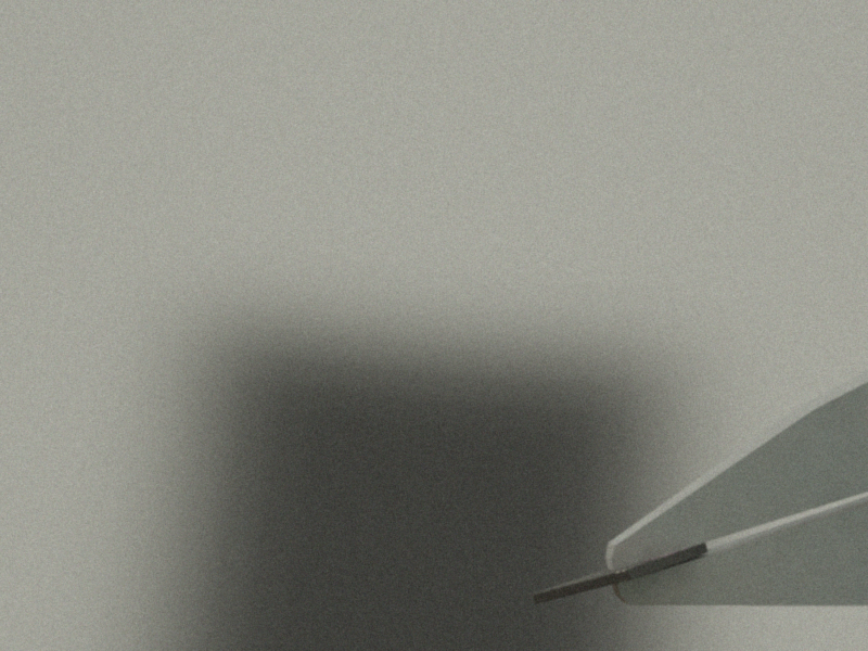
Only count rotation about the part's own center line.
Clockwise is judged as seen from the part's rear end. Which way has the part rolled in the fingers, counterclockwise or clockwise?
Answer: clockwise

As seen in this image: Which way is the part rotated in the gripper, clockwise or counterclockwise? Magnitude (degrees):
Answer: 8 degrees counterclockwise
